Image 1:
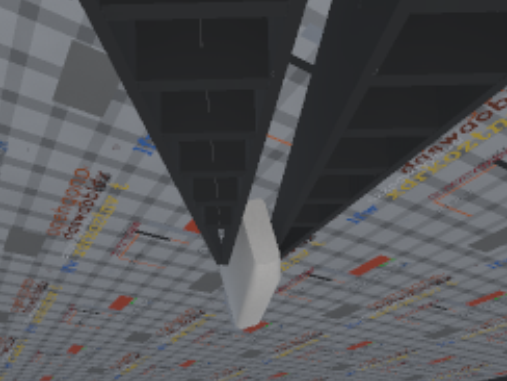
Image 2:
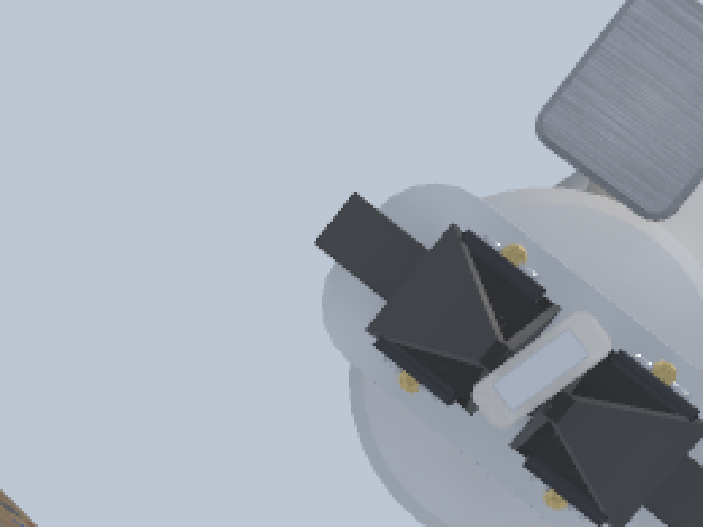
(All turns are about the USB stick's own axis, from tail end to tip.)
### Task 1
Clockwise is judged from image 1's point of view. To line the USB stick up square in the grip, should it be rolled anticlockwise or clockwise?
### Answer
clockwise
